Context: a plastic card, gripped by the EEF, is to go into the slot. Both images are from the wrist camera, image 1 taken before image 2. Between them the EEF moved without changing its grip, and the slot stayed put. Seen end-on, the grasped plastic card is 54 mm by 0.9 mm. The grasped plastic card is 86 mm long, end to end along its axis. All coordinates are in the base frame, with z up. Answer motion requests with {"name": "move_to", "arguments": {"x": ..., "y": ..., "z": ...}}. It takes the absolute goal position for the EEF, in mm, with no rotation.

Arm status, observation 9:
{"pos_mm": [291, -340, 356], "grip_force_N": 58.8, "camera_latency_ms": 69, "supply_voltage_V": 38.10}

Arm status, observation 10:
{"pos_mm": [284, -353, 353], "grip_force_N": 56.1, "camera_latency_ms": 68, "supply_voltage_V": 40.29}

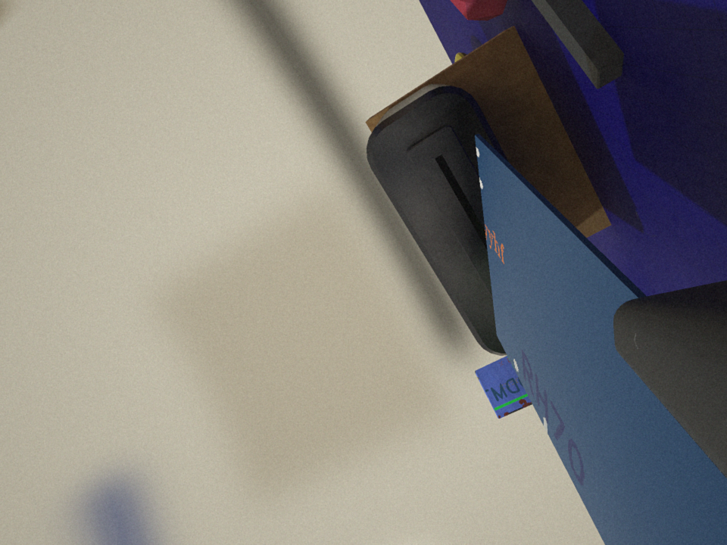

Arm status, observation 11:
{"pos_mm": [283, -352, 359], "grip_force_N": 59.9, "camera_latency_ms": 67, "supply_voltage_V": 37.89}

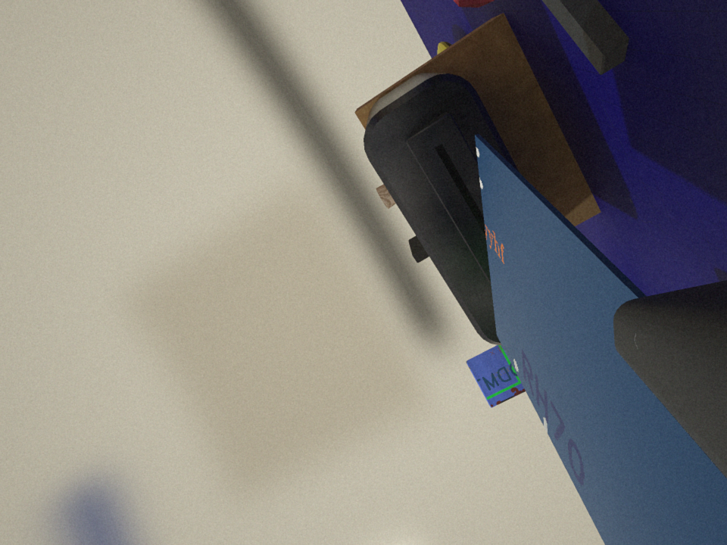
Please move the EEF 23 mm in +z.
{"name": "move_to", "arguments": {"x": 283, "y": -352, "z": 382}}
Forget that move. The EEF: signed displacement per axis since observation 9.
[-8, -12, 3]
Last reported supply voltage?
37.89 V
